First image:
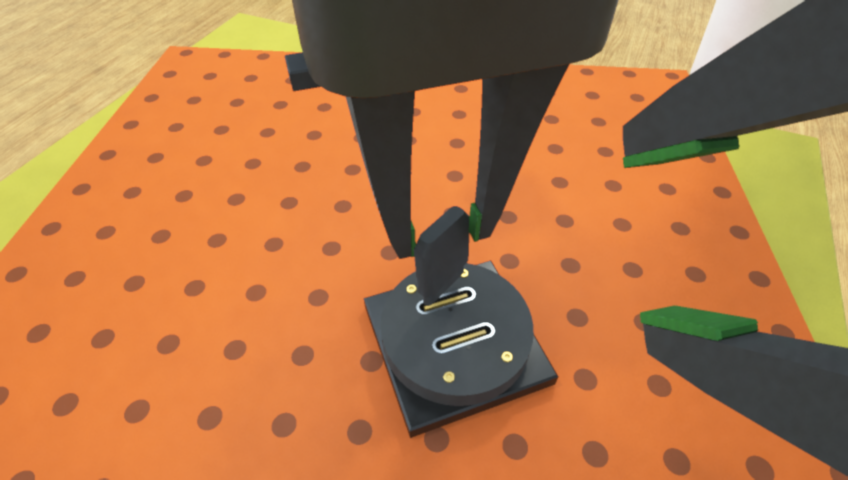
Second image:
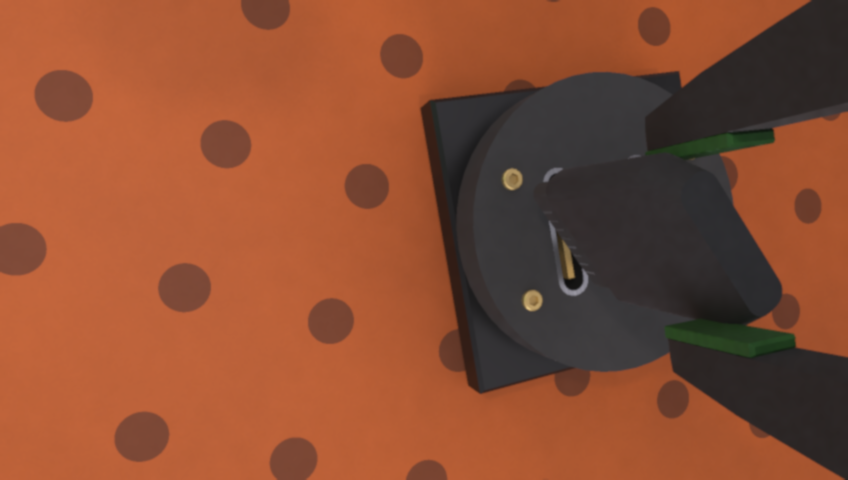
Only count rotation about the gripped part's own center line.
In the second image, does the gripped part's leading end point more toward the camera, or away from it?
away
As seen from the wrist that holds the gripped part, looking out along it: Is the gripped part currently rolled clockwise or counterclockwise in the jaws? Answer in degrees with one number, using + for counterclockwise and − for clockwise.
+31
